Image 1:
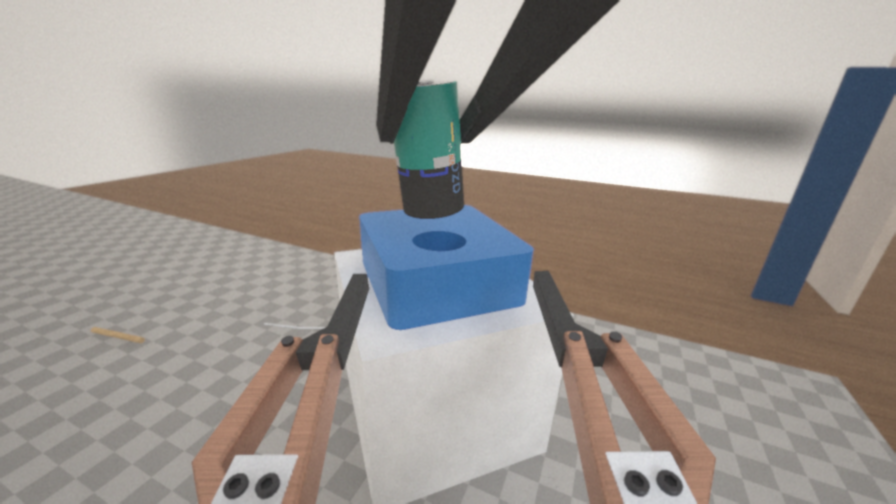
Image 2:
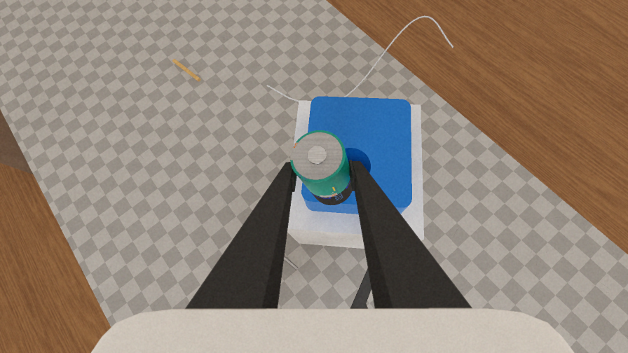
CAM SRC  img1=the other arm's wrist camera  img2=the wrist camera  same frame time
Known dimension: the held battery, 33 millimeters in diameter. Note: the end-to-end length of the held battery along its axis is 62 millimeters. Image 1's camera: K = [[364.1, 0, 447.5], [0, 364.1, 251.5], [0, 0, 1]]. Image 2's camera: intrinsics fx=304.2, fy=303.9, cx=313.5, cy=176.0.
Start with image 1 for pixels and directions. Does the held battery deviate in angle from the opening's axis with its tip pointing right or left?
right
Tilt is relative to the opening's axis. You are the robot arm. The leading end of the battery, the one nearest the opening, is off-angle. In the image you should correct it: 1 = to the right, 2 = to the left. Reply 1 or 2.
2
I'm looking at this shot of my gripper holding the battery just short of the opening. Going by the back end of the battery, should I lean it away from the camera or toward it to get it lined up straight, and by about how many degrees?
Away from the camera, 3.9°
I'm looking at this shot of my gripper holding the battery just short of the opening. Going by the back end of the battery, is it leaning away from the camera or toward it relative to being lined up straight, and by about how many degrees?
Toward the camera, 3.9°
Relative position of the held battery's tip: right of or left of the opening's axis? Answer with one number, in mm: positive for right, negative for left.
-3.6
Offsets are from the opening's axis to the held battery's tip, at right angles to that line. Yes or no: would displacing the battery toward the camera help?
No
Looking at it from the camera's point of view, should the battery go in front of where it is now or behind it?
behind
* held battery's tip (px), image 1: [434, 207]
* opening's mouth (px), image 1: [439, 240]
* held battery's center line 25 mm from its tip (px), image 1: [429, 161]
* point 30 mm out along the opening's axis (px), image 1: [440, 195]
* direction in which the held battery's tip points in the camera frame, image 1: [0.08, 0.88, 0.46]
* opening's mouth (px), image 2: [350, 166]
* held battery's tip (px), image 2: [332, 184]
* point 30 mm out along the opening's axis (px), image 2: [352, 152]
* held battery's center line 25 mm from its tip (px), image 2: [326, 174]
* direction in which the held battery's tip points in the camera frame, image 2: [0.20, 0.30, 0.93]
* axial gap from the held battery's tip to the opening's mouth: 31.7 mm
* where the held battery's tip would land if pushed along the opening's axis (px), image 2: [332, 195]
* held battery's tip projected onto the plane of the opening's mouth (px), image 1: [433, 260]
